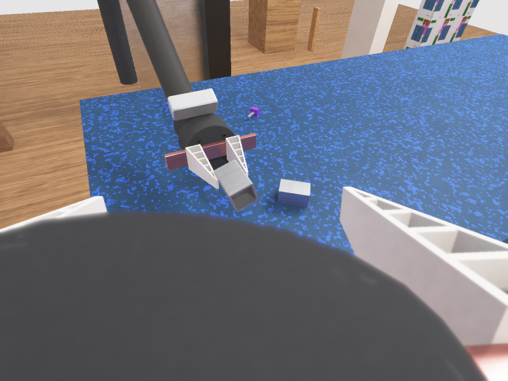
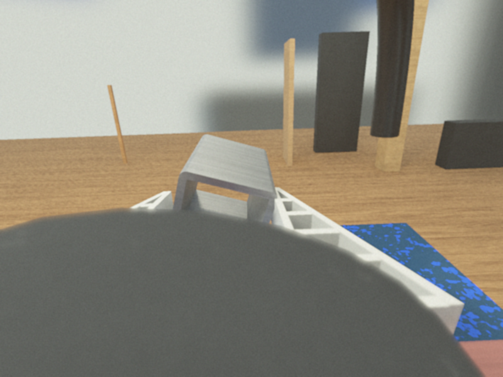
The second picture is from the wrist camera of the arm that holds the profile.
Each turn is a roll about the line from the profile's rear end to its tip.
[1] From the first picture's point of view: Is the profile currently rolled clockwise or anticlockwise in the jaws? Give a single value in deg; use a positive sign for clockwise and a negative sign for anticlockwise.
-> -17
